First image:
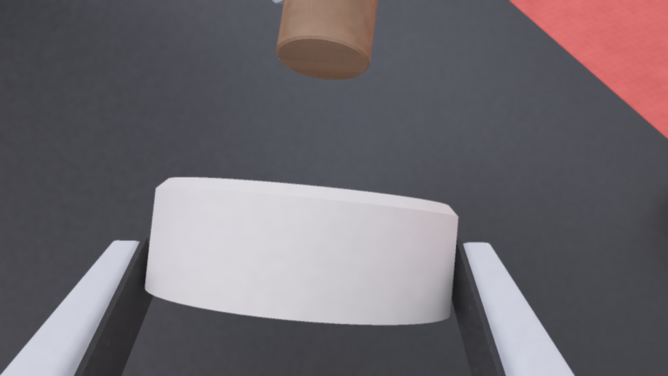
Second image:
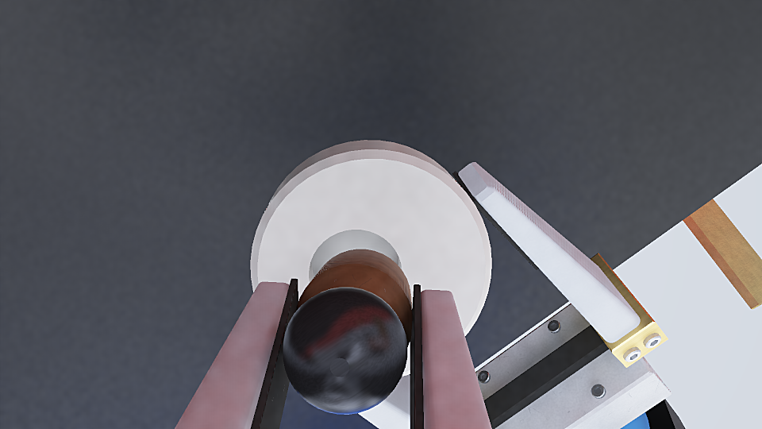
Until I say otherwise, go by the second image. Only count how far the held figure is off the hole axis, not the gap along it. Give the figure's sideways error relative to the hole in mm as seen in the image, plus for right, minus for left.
+0.9 mm

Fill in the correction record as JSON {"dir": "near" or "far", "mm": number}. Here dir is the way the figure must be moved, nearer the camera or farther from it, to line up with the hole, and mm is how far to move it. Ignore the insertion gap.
{"dir": "far", "mm": 4.3}

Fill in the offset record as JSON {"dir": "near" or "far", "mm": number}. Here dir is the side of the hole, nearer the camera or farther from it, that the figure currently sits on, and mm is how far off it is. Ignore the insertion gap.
{"dir": "near", "mm": 4.3}

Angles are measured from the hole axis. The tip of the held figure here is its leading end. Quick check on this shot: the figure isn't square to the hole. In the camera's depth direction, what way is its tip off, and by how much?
Away from the camera, 9°

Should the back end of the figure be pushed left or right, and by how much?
Right, 4°

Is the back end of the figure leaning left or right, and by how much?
Left, 4°
